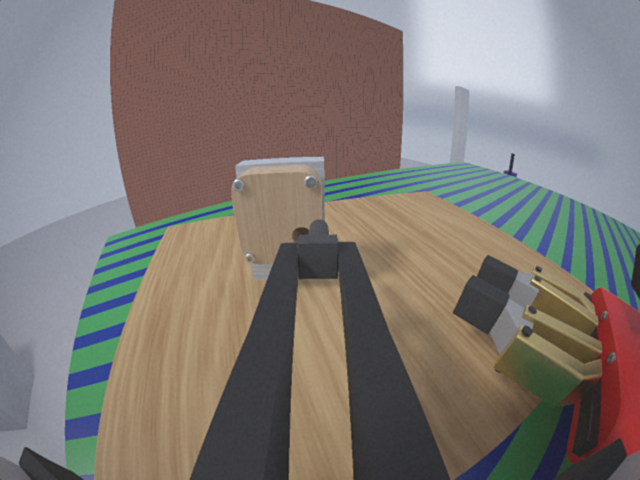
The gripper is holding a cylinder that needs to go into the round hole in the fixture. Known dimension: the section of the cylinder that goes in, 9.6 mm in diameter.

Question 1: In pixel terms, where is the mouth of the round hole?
[302, 236]

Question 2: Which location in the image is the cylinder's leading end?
[319, 228]

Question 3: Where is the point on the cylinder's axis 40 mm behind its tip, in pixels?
[318, 257]

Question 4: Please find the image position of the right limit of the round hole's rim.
[312, 237]

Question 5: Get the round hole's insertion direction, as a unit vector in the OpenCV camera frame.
[-0.01, -0.47, 0.88]

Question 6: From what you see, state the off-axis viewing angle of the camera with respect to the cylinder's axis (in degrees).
15°

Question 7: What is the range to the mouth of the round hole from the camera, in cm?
14.1 cm

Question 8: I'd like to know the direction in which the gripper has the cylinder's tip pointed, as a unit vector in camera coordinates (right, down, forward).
[0.00, -0.30, 0.95]

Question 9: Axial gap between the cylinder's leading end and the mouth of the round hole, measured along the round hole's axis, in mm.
12.0 mm

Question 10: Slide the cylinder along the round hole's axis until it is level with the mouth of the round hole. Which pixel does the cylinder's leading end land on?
[318, 219]

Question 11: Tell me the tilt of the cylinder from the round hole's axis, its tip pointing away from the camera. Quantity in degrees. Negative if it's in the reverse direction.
+11

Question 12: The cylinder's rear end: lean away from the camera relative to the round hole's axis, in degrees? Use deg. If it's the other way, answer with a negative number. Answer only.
-11

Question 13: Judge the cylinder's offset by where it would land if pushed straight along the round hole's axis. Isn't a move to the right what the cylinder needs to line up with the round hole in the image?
No

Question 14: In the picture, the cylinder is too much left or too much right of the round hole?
Too much right

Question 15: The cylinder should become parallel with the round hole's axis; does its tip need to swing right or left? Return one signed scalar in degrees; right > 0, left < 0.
-1

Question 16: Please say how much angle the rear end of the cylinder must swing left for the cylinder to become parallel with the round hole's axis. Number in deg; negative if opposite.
-1

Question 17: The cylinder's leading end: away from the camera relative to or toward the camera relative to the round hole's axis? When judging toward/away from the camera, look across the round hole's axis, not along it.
Toward

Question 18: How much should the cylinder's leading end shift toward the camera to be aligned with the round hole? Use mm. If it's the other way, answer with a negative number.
-11.5

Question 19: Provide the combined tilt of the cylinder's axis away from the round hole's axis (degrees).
11°
